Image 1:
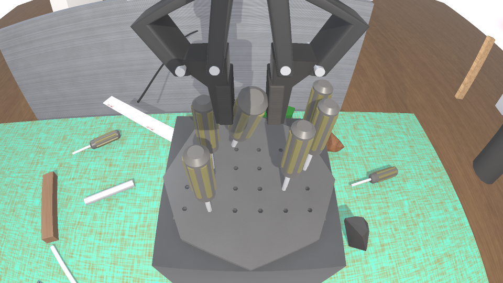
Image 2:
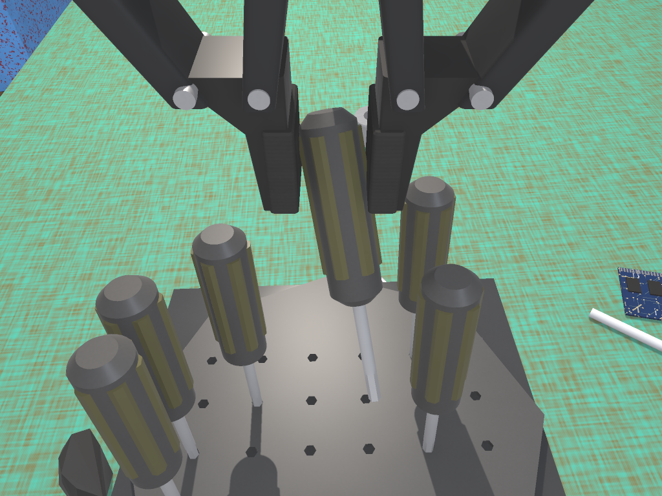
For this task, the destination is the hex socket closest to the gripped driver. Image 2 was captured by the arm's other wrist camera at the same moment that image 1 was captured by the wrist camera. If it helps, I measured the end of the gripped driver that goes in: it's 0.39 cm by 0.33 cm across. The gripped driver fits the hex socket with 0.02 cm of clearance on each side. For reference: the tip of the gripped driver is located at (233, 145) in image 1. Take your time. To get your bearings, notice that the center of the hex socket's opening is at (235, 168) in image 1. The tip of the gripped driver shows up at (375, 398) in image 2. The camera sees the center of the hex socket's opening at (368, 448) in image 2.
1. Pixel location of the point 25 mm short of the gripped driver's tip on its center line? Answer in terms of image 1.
(237, 135)

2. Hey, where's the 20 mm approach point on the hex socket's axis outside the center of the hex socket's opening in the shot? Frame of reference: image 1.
(235, 155)

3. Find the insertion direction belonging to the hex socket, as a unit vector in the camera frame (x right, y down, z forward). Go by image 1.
[-0.04, 0.60, 0.80]

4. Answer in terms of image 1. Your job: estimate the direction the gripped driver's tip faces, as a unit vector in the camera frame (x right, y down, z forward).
[-0.17, 0.27, 0.95]

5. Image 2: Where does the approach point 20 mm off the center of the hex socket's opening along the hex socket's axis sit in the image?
(369, 417)

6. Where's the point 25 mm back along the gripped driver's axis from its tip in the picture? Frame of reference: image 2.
(362, 328)

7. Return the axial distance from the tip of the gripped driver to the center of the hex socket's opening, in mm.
33

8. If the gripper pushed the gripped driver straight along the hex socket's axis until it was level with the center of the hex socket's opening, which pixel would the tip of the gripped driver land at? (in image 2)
(374, 452)

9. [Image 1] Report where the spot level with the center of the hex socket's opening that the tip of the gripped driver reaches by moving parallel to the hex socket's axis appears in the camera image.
(234, 166)

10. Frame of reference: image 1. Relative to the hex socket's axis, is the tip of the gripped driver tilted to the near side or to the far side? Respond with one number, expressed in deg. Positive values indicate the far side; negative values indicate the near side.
+21

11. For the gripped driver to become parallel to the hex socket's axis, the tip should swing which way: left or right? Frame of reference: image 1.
Right

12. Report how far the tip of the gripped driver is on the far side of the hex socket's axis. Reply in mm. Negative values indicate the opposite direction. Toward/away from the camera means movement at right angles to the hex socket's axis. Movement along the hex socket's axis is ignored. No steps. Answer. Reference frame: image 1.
+1
